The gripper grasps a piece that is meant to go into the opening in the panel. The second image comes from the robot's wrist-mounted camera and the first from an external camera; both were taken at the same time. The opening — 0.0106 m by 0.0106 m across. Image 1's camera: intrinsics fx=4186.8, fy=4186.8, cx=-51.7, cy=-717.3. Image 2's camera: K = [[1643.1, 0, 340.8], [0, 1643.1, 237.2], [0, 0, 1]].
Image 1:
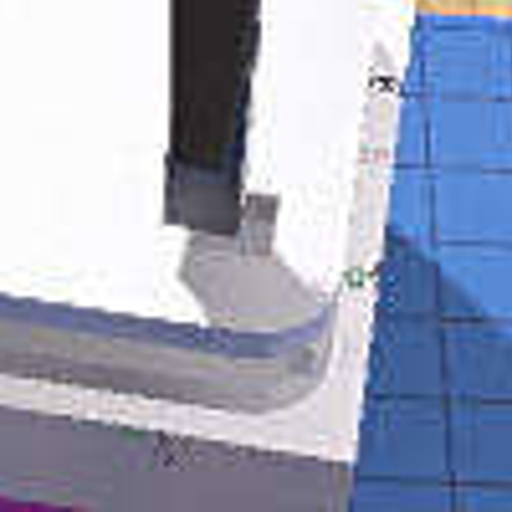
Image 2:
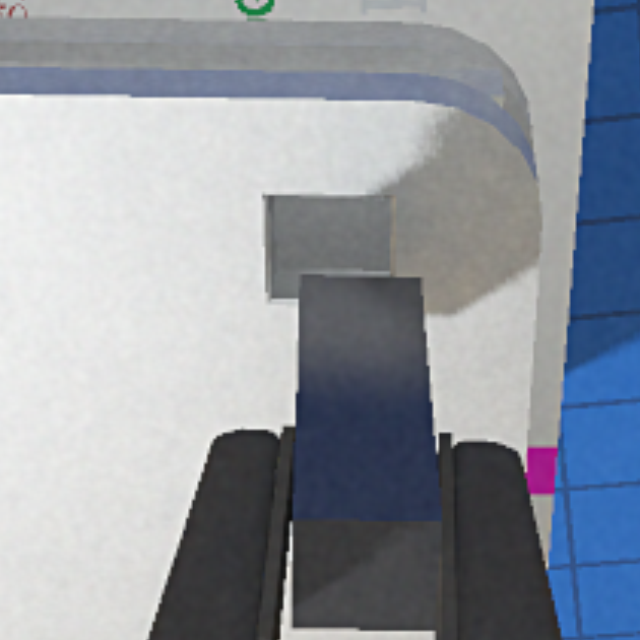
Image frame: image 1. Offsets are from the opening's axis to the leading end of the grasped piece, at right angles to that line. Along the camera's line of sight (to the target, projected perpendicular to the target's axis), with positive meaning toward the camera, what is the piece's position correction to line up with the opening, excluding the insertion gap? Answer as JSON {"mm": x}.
{"mm": -2.5}
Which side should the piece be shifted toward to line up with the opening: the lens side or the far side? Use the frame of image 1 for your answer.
the far side
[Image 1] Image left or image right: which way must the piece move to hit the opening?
Image right
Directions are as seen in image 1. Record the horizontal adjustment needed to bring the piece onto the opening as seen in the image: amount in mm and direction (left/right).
4.1 mm right
